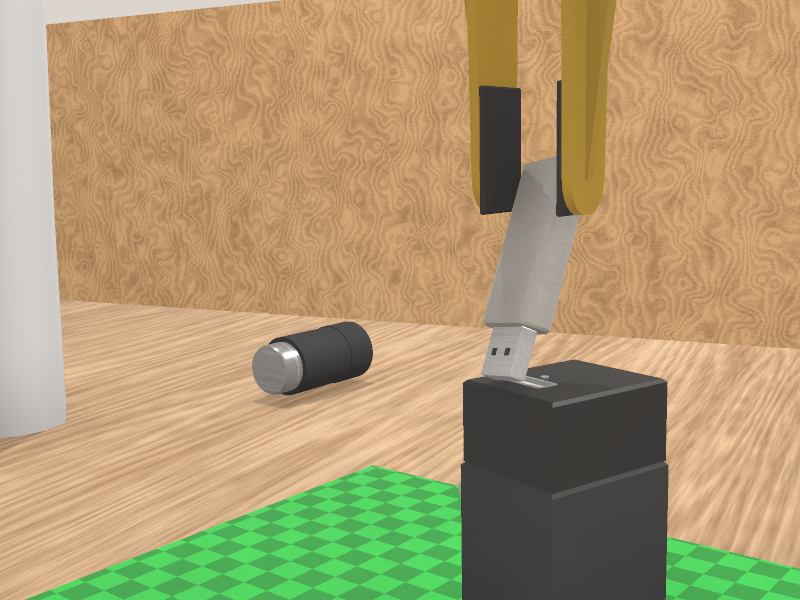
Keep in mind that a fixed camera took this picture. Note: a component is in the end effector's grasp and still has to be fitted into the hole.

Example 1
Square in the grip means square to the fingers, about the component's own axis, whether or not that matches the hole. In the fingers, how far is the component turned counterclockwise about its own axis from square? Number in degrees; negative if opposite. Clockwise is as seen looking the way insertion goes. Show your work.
Across its leading end, its midline runs from x=494, y=375 to x=509, y=380
Square in the fingers, that would run from x=497, y=375 to x=506, y=380
So it's rolled about 25° clockwise
=> -25

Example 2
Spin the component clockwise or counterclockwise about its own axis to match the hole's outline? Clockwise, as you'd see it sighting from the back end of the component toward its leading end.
Counterclockwise

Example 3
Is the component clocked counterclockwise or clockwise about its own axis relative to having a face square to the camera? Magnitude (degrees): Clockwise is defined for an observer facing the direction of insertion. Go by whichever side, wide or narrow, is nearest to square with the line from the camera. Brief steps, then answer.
Across its leading end, its midline runs from x=494, y=375 to x=509, y=380
Square to the camera, that would run from x=492, y=375 to x=511, y=380
So it's rolled about 34° counterclockwise
=> 34° counterclockwise

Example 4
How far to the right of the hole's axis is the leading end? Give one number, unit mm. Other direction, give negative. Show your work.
Leading end at x=502, y=378, hole at x=528, y=381
Gap along the axis ≈ 2.1 mm
Pushed straight in, it lands at x=502, y=387
Its miss has a component of 26.3 px left
Scale that way ≈ 4.29 px/mm
Offset = 26.3 / 4.29 = 6.1 mm
=> -6.1

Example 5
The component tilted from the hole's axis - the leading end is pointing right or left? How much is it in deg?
14° left

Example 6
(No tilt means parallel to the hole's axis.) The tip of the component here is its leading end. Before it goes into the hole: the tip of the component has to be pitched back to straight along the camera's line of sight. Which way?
Away from the lens

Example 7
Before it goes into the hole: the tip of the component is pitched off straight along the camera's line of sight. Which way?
Toward the lens

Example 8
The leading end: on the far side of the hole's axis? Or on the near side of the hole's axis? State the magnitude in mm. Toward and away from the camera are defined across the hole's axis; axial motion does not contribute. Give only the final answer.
6.1 mm to the near side

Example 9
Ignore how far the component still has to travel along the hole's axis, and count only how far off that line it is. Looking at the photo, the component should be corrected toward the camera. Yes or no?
No
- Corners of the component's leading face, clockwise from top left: x=480, y=374, x=509, y=376, x=525, y=381, x=495, y=379
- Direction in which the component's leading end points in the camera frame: [-0.27, 0.95, -0.18]
